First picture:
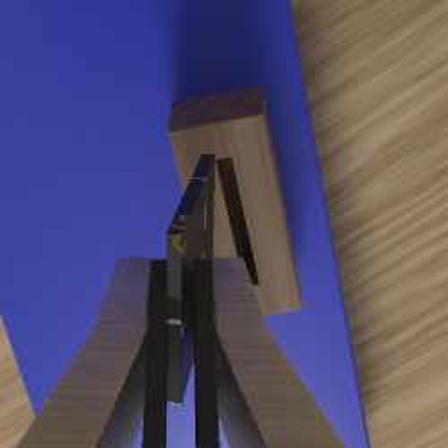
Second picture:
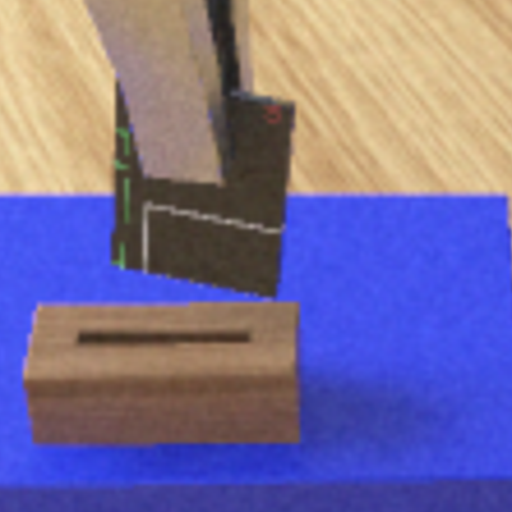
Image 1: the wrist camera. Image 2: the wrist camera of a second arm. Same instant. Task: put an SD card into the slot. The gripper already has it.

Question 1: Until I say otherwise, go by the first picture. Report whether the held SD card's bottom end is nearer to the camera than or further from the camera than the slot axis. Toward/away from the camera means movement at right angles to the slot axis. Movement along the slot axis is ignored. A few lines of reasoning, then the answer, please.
The first picture: leading end at (207, 224), slot at (238, 223)
The second picture: leading end at (195, 279), slot at (164, 337)
Let g be the gap along the axis, d the offset away from the first picture's camera, and s the offset to the right in the first picture
s ≈ -5.0 mm
In the first picture it looks 0.1 mm out along the axis: 0.46 g + 0.89 d + 0.03 s = 0.1
In the second picture it looks 7.8 mm out along the axis: 0.74 g + 0.23 d - 0.63 s = 7.8
Solving: g = 7.4 mm, d = -3.5 mm
=> Nearer
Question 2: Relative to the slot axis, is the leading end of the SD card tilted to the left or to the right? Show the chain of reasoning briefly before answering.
Leading end at (207, 224)
30 mm back along its center line: (176, 314)
If it were straight, that would be at (202, 333)
The difference has a component of 26.2 px to the left
At about 7.82 px/mm, that's 26.2 / 7.82 = 3.4 mm
Its tail end leans asin(3.4 / 30) = 7° that way, so its leading end points to the right
=> Right
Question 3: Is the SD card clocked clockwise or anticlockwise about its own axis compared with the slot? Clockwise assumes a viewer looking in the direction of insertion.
Clockwise
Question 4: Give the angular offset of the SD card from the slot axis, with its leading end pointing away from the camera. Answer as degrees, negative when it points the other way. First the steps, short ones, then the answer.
Leading end at (207, 224)
30 mm back along its center line: (176, 314)
If it were straight, that would be at (202, 333)
The difference has a component of 17.1 px nearer to the camera
At about 6.67 px/mm, that's 17.1 / 6.67 = 2.6 mm
Its tail end leans asin(2.6 / 30) = 5° that way, so its leading end points further from the camera
=> +5
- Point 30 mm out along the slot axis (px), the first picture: (240, 324)
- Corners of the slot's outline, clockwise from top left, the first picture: (215, 159), (231, 156), (259, 284), (244, 287)
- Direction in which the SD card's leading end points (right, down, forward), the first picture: [0.16, -0.28, 0.95]
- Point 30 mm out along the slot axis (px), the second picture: (147, 172)
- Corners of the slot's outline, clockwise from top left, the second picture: (77, 331), (252, 330), (251, 343), (75, 344)
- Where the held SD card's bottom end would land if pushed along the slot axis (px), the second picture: (198, 318)
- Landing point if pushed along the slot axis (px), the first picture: (208, 204)
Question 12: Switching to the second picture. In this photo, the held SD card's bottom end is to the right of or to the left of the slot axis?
Right
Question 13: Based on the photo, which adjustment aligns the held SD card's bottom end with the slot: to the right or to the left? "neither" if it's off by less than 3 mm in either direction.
Left
